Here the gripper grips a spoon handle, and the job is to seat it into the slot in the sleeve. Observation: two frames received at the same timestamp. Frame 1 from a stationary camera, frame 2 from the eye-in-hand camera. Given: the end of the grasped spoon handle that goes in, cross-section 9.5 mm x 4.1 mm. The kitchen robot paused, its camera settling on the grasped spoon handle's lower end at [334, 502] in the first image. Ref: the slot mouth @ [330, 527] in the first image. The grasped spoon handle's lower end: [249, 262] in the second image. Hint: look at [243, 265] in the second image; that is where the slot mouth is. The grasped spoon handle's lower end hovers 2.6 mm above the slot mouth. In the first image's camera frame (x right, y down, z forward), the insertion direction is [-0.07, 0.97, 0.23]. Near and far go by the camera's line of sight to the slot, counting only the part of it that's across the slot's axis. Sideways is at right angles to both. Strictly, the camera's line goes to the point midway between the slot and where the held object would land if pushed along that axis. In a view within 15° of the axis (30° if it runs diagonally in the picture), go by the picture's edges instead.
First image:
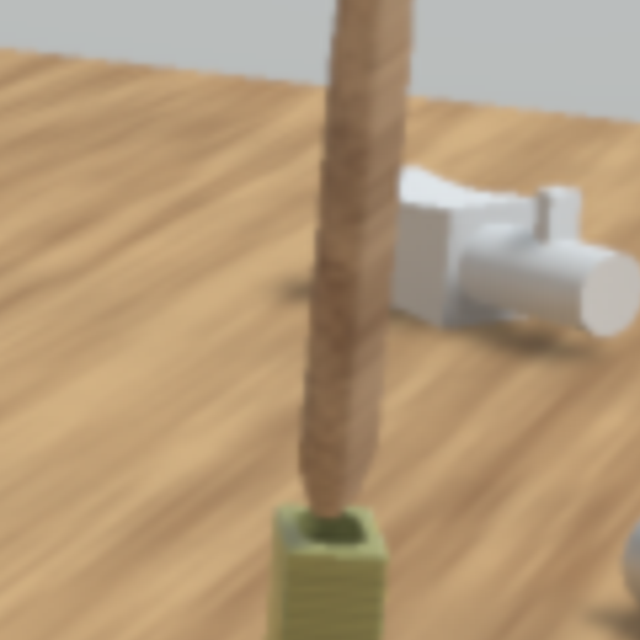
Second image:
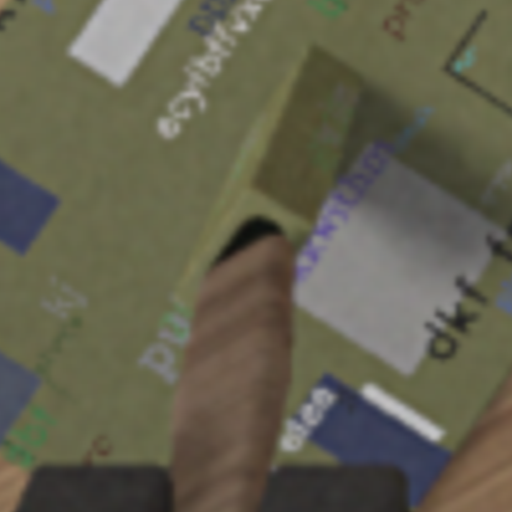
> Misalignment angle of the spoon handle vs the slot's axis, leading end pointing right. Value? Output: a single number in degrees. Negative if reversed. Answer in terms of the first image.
-0.4
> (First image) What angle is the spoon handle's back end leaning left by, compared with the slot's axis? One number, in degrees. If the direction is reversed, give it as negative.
-0.4
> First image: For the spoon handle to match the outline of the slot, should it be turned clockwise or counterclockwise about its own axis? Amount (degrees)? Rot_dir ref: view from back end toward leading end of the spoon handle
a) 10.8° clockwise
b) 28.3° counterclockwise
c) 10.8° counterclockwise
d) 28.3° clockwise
b
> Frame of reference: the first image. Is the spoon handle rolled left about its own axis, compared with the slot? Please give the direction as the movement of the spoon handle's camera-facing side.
yes
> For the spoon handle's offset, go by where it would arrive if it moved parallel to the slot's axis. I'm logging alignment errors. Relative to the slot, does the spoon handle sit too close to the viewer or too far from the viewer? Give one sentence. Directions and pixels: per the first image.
It sits too close to the viewer.
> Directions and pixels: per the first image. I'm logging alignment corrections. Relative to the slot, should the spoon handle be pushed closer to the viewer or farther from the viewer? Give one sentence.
It should be pushed farther from the viewer.
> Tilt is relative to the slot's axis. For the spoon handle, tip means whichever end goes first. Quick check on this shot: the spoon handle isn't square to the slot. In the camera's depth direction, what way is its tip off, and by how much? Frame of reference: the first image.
Away from the camera, 12.1°
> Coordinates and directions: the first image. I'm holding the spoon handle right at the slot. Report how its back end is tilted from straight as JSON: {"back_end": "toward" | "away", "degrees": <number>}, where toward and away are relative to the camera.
{"back_end": "toward", "degrees": 12.1}
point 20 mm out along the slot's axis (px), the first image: [348, 279]
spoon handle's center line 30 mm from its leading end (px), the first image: [363, 146]
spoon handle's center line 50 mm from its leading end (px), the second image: [224, 455]
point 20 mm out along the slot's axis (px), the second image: [203, 367]
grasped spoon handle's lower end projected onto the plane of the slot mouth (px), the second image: [254, 250]
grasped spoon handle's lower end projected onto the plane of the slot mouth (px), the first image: [332, 533]
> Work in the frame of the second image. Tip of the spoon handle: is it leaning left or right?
Left.
